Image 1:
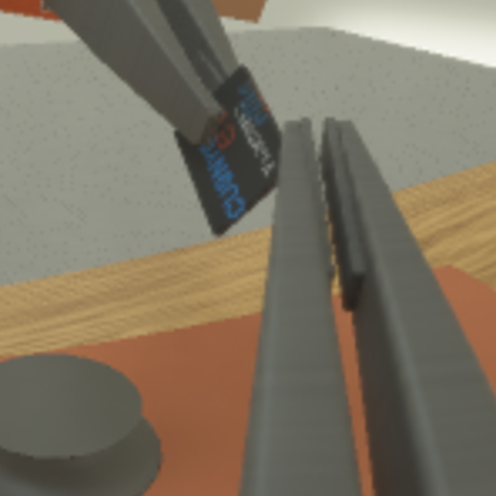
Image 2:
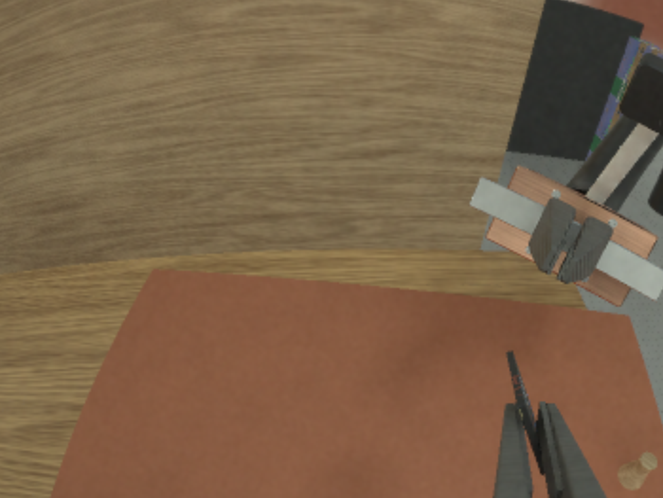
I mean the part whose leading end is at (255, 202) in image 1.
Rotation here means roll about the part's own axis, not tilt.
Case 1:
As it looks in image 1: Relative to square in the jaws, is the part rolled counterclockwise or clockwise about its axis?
Clockwise

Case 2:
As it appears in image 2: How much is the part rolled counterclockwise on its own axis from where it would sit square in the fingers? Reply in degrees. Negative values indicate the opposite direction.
20

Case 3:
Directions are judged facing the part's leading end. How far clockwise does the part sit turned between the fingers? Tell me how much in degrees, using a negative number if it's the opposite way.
20
